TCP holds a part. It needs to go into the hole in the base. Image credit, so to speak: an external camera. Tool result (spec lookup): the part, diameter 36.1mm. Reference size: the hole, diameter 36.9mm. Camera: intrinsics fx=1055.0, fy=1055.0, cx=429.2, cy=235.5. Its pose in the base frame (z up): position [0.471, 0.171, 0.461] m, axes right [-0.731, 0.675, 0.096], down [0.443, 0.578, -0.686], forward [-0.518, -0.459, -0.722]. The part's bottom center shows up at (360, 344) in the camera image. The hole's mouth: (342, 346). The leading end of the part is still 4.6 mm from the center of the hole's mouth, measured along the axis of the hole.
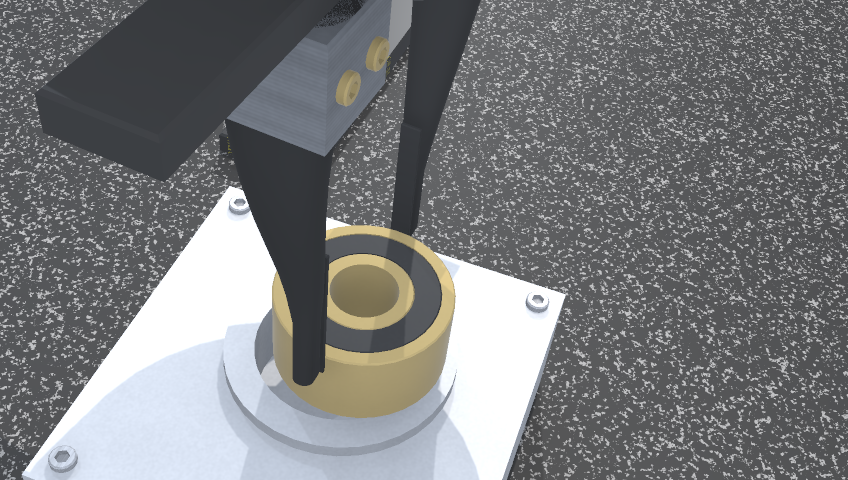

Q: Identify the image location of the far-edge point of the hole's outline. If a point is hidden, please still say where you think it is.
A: (347, 281)

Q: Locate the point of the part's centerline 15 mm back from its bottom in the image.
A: (363, 298)

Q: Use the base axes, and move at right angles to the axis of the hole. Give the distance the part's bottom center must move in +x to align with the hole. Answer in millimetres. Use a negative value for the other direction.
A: +0.9

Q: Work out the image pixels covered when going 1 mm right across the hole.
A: 4.7

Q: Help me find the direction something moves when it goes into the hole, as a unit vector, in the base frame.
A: [0.00, 0.00, -1.00]

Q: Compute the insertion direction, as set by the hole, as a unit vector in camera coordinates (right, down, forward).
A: [-0.10, 0.69, 0.72]

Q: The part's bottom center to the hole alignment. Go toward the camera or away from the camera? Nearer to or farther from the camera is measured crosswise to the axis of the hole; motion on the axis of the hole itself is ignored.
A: away

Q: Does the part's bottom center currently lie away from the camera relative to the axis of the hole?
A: no

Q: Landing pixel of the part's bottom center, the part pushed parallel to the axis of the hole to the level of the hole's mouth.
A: (359, 358)

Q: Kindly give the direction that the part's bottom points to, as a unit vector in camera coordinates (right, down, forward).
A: [-0.10, 0.69, 0.72]

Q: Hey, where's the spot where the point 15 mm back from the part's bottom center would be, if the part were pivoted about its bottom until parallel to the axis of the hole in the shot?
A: (363, 298)

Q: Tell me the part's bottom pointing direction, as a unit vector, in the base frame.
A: [0.00, 0.00, -1.00]

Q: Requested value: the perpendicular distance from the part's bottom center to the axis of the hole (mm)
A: 4.7 mm
